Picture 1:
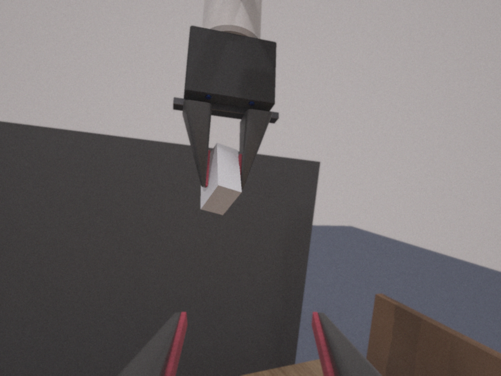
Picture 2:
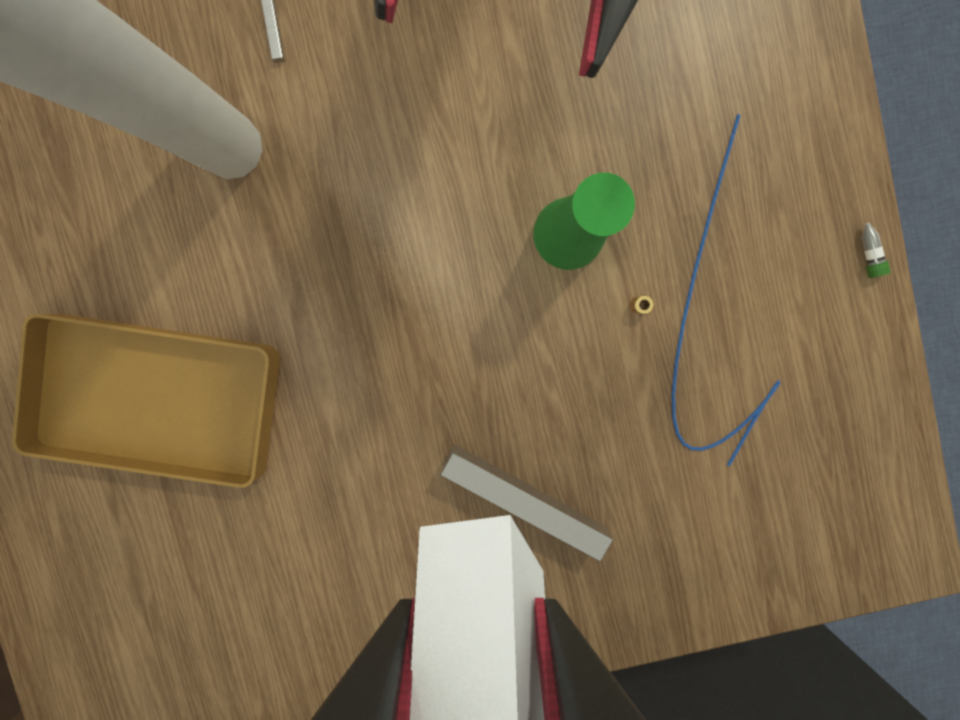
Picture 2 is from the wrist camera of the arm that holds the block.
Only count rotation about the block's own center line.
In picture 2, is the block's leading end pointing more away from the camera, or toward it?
away
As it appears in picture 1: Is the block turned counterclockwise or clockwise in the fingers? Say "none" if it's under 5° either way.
clockwise
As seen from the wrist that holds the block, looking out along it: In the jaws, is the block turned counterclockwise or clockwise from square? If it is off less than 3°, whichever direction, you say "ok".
counterclockwise
